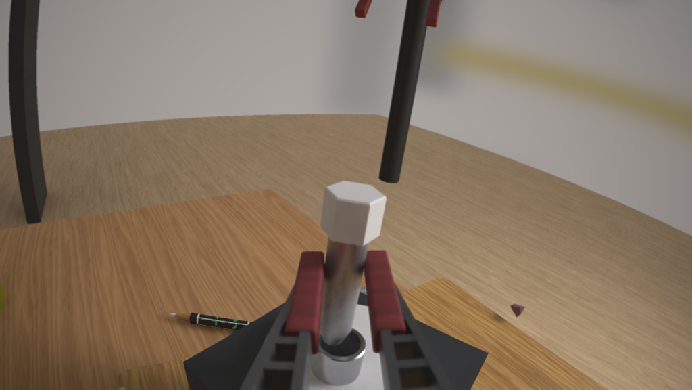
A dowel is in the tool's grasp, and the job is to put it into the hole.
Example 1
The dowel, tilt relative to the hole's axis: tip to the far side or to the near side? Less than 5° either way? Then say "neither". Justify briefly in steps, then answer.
If it were straight, the dowel would be seen about 46° from end-on
It's seen about 46° from end-on
Its tail end leans 46 - 46 = 0°
So: neither

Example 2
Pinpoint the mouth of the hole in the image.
[340, 341]

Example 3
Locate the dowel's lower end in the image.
[332, 339]

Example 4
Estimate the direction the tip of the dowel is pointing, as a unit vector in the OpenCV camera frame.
[-0.13, 0.93, 0.35]

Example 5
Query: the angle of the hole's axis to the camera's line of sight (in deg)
45°

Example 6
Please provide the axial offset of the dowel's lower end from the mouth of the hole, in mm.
0.2 mm

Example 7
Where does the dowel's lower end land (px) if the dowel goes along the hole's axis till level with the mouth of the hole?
[332, 339]
